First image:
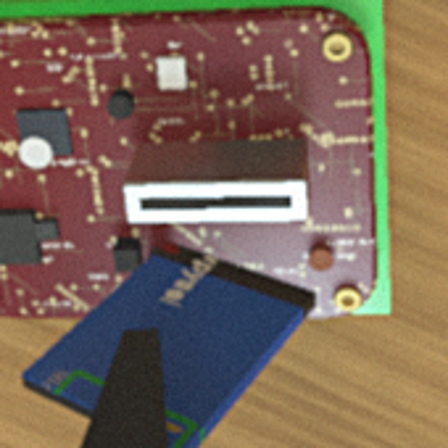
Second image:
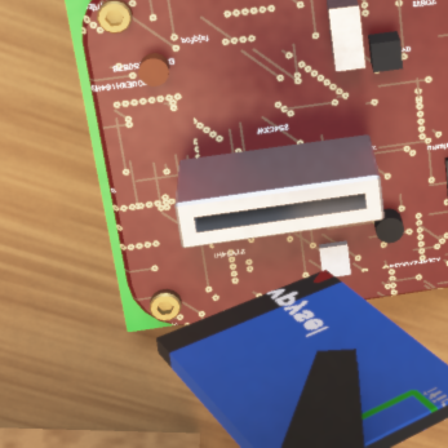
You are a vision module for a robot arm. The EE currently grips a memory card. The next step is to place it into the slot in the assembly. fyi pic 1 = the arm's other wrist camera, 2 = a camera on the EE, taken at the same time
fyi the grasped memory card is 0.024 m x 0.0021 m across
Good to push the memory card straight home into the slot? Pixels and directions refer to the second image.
Not yet. Tilt the memory card's back end 27 deg left and 3 deg to the far side, pivoting on its leading end. Roll it 2 deg counterclockwise, as seen from its back end. Shift the memory card 5 mm right and 2 mm to the near side. Then push it straight in.
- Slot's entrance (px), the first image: (215, 202)
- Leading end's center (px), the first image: (240, 270)
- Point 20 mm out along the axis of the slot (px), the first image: (202, 279)
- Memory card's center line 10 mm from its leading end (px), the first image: (201, 311)
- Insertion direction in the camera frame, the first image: [0.11, -0.36, 0.93]
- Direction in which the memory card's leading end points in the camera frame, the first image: [0.55, -0.34, 0.76]
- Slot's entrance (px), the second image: (281, 212)
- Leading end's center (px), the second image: (244, 308)
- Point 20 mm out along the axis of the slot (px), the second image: (286, 291)
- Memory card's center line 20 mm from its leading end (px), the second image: (327, 386)
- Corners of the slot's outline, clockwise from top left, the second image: (193, 217), (365, 192), (367, 208), (195, 233)
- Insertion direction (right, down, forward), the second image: [-0.13, -0.31, 0.94]
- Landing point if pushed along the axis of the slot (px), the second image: (243, 227)
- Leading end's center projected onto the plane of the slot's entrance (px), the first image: (249, 194)
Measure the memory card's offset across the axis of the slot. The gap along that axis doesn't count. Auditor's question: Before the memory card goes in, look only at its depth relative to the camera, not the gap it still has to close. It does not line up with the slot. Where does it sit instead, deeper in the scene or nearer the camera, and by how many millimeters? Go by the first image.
Nearer the camera, 3 mm
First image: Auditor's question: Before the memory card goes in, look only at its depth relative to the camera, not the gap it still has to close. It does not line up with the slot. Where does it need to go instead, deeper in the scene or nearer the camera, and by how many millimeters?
Deeper in the scene, 3 mm
